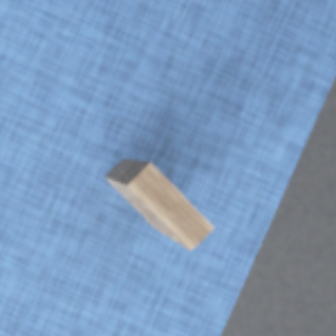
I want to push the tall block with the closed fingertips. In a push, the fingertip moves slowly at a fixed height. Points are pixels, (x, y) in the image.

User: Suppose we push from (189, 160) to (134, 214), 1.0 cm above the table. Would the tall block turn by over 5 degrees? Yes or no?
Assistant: Yes
